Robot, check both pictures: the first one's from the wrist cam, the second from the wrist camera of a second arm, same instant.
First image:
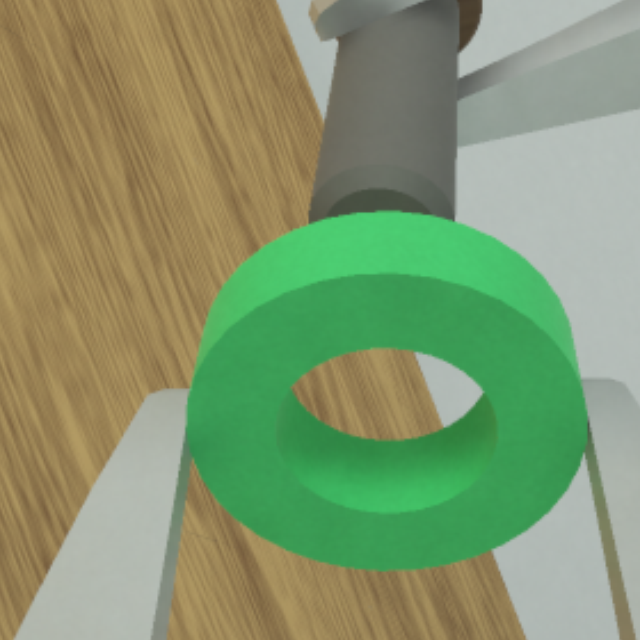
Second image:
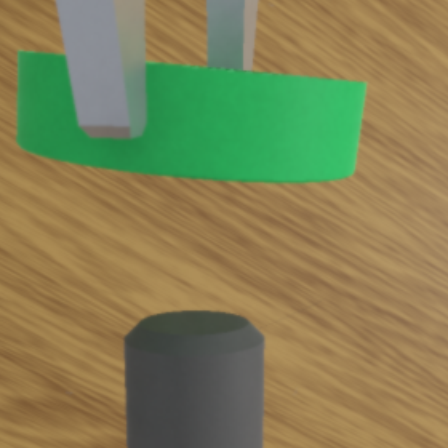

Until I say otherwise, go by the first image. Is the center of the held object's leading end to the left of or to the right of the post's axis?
right
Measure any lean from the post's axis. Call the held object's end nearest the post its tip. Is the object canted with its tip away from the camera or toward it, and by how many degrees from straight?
Tip away from the camera, 7°
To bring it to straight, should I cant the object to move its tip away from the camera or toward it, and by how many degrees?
Tip toward the camera, 7°
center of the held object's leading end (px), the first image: (387, 364)
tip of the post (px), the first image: (380, 233)
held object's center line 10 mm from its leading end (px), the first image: (386, 433)
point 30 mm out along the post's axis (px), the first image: (361, 434)
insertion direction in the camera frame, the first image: [0.06, -0.58, 0.81]
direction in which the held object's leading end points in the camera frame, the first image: [0.01, -0.49, 0.87]
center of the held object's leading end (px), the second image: (186, 156)
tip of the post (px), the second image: (194, 321)
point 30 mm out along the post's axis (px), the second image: (192, 74)
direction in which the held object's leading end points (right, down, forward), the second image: [-0.09, 0.95, 0.30]
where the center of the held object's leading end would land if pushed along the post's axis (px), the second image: (188, 325)
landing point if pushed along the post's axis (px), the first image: (397, 234)
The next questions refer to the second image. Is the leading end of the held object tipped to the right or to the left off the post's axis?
left
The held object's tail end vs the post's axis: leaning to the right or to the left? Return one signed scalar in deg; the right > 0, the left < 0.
5
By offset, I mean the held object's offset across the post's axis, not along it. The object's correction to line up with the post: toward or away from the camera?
Away
